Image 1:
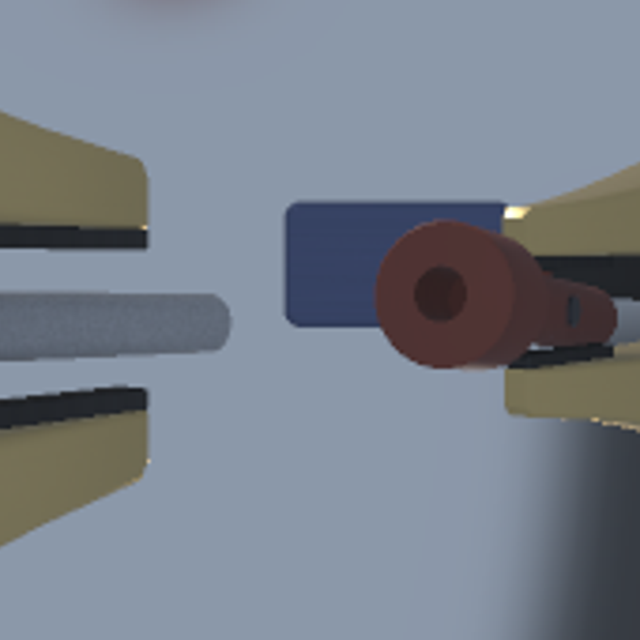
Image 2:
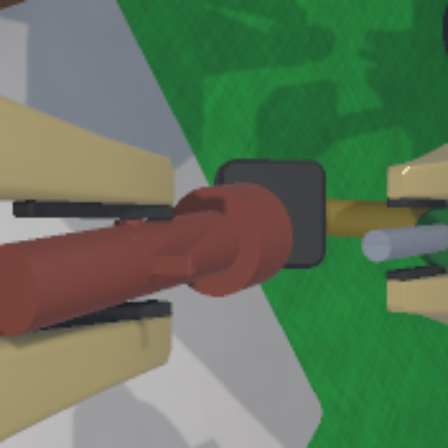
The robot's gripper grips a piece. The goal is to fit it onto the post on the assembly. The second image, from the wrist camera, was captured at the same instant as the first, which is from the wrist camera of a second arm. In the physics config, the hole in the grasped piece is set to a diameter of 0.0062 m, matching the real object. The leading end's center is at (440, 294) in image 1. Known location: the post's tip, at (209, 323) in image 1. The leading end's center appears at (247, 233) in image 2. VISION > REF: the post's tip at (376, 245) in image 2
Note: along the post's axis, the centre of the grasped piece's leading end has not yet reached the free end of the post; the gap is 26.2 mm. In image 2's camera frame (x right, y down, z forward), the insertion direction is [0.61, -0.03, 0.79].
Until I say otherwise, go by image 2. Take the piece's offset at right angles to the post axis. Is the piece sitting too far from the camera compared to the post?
Yes
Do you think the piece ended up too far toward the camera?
No
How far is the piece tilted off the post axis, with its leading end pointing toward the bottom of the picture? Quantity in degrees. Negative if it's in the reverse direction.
-4
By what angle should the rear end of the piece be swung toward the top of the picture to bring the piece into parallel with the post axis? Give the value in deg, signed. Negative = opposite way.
+4
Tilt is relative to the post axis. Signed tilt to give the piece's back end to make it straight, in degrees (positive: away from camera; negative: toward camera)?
+7°
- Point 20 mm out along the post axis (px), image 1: (332, 320)
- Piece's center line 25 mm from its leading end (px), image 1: (520, 307)
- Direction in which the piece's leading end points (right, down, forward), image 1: [-0.57, -0.09, -0.81]
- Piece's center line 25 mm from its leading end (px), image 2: (157, 254)
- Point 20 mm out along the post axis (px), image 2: (320, 253)
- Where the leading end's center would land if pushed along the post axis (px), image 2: (327, 227)
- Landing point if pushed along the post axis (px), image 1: (288, 291)
